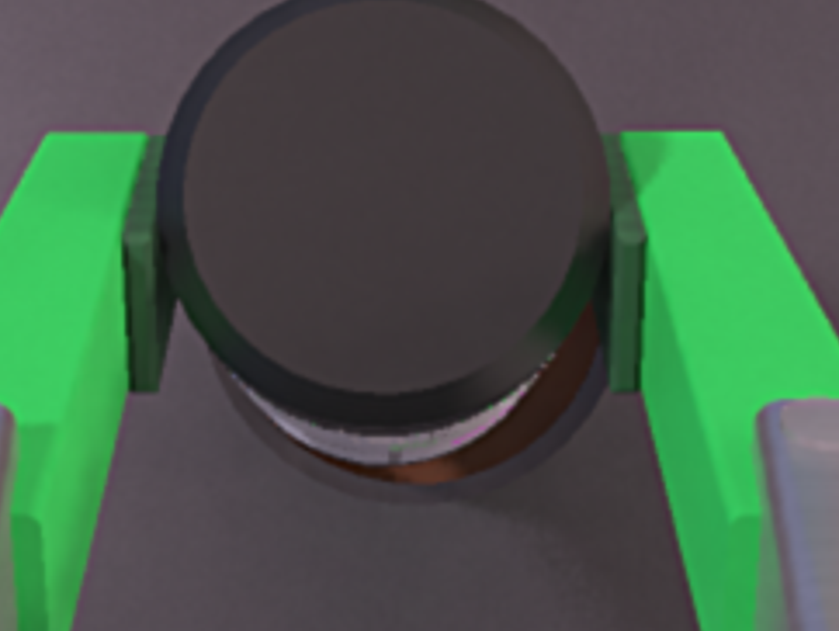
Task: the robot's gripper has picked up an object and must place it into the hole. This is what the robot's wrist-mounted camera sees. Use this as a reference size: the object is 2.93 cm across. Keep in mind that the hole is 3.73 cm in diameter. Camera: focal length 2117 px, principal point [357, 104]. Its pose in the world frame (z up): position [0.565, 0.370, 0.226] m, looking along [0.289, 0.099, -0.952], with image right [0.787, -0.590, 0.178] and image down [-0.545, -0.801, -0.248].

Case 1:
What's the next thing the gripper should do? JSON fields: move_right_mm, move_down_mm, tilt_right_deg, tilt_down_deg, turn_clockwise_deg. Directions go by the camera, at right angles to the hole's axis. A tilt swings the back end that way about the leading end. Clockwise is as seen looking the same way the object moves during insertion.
{"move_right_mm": 2.7, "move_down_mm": -2.8, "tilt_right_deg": 0, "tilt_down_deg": 0, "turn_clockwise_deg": 0}
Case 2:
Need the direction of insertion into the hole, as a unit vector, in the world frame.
[0.18, -0.08, -0.98]
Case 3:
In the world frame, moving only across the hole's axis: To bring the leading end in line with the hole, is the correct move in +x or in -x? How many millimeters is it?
3.8 mm +x
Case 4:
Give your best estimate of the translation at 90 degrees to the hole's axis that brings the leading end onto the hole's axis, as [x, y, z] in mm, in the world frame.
[3.8, 0.7, 0.6]
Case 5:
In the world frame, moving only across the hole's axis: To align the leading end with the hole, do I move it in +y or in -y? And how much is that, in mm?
0.7 mm +y
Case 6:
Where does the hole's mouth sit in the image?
[414, 286]
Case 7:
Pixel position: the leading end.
[386, 306]
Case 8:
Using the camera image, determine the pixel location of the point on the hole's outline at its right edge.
[608, 286]
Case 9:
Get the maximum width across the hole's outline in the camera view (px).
388
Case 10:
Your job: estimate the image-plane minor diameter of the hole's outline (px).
383
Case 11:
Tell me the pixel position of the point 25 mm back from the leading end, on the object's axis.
[385, 271]
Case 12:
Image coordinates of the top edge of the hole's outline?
[413, 97]
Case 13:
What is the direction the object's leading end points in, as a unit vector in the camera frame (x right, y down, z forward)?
[0.02, 0.21, 0.98]
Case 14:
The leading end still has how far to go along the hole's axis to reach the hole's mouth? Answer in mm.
Hard to tell when looking along the axis: probably 0 to 15 mm. A look from the side would help.
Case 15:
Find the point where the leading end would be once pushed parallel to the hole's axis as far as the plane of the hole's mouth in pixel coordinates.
[385, 315]
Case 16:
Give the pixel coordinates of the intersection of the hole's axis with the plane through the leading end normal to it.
[415, 276]
